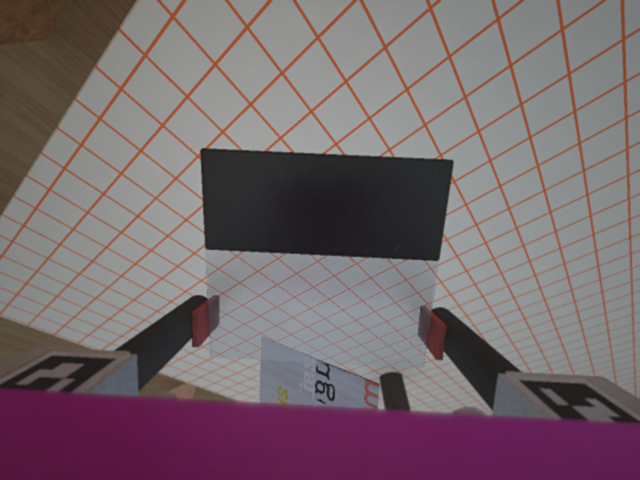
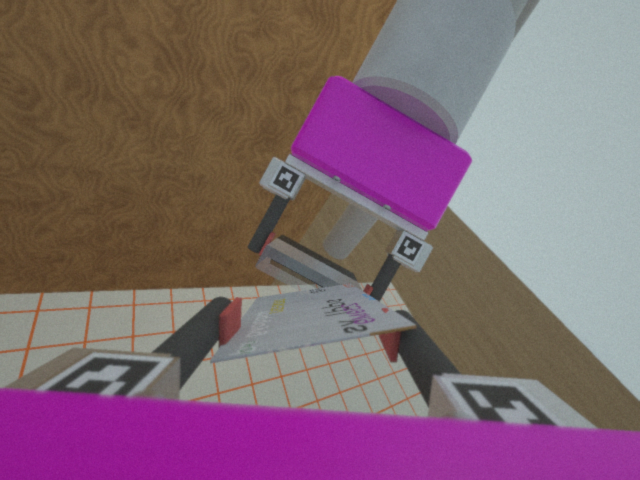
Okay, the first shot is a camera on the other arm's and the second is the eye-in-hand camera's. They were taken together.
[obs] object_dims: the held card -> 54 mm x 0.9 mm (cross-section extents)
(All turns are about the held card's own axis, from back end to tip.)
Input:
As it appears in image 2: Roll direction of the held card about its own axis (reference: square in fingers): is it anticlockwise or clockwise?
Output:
anticlockwise
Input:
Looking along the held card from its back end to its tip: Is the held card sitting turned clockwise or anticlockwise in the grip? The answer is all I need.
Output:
anticlockwise
